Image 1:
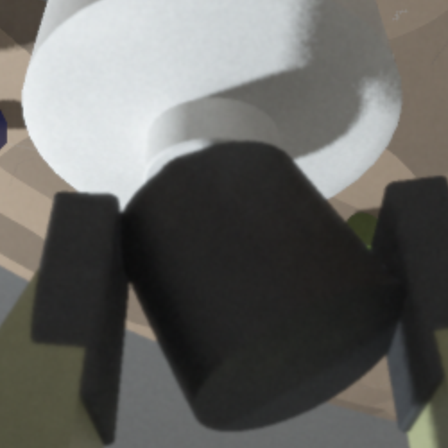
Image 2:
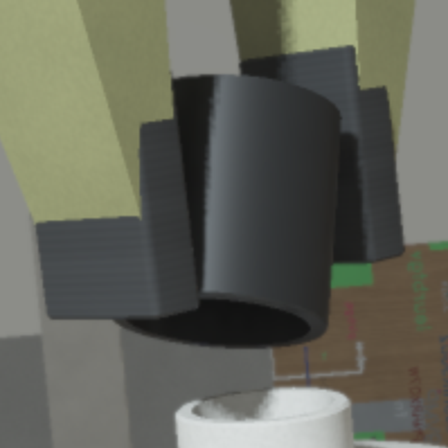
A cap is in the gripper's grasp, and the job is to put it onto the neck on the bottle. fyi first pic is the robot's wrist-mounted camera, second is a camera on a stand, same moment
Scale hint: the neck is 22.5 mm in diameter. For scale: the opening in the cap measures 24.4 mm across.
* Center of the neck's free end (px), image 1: (213, 183)
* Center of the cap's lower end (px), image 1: (210, 216)
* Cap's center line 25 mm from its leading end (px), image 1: (293, 343)
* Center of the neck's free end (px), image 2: (262, 404)
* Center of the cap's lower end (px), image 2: (216, 322)
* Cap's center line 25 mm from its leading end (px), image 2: (230, 142)
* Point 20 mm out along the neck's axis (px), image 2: (248, 251)
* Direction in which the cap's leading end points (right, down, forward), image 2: [-0.10, 0.97, -0.23]
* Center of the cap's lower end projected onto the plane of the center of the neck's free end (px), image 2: (223, 402)
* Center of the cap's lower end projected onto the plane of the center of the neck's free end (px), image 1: (210, 160)

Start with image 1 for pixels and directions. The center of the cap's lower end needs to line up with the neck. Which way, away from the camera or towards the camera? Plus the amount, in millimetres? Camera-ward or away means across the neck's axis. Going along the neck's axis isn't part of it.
Away, 6 mm

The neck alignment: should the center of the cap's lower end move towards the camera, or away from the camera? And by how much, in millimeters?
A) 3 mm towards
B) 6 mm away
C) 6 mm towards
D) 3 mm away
B

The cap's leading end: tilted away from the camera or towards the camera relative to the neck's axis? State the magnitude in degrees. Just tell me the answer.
Away, 9°

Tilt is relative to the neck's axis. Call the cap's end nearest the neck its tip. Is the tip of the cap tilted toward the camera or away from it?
away

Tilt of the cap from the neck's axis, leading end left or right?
Left

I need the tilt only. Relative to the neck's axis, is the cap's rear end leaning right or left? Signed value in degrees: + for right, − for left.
23
